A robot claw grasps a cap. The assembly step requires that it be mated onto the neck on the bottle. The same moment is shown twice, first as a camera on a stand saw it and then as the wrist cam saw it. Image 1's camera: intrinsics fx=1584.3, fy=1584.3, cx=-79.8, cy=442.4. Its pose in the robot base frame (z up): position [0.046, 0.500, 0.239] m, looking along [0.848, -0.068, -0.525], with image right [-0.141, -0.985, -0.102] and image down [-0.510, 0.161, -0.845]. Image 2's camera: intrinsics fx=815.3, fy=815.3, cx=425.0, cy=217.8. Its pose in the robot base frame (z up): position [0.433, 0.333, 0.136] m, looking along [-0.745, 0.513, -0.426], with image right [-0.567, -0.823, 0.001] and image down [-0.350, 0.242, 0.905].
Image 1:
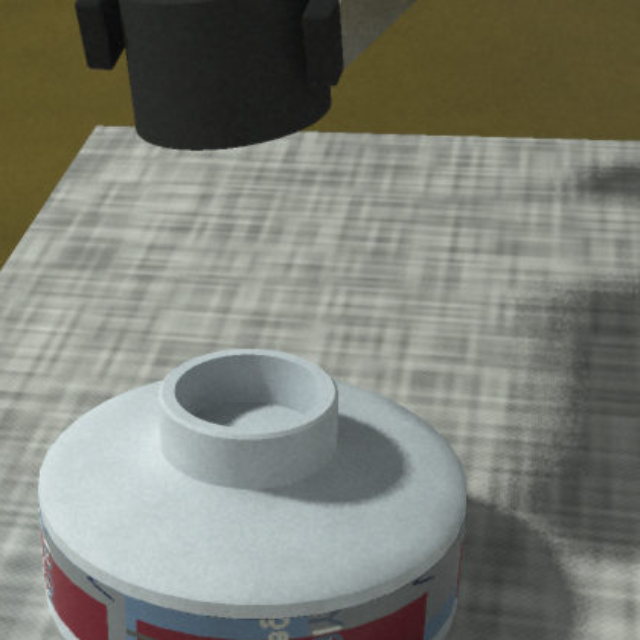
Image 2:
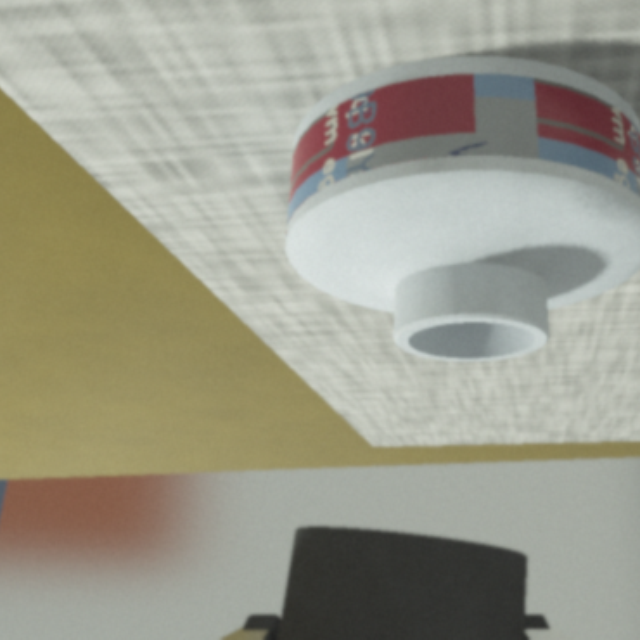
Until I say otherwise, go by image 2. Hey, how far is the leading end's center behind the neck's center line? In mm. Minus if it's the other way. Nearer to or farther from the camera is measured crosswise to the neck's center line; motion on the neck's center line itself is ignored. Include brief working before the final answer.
Image 2: leading end at (411, 543), neck at (471, 341)
Image 1: leading end at (232, 116), neck at (247, 389)
Let g be the gap along the axis, d the offset away from image 2's camera, and s the offset to the right in image 2
s ≈ -11.2 mm
In image 2 it looks 30.9 mm out along the axis: 0.96 g + 0.28 d + 0.01 s = 30.9
In image 1 it looks 51.5 mm out along the axis: 0.86 g - 0.49 d - 0.13 s = 51.5
Solving: g = 41.1 mm, d = -30.1 mm
Answer: -30.1
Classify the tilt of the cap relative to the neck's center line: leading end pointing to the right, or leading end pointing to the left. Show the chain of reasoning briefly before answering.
Leading end at (411, 543)
10 mm back along its center line: (403, 613)
If it were straight, that would be at (410, 614)
The difference has a component of 7.1 px to the left
At about 6.63 px/mm, that's 7.1 / 6.63 = 1.1 mm
Its tail end leans asin(1.1 / 10) = 6° that way, so its leading end points to the right
Answer: right
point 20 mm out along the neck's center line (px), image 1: (248, 293)
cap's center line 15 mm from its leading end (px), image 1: (224, 38)
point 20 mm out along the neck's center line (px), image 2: (474, 438)
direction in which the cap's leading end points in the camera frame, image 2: [0.11, -0.89, 0.43]
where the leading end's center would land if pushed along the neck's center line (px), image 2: (412, 293)
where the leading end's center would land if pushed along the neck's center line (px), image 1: (232, 310)
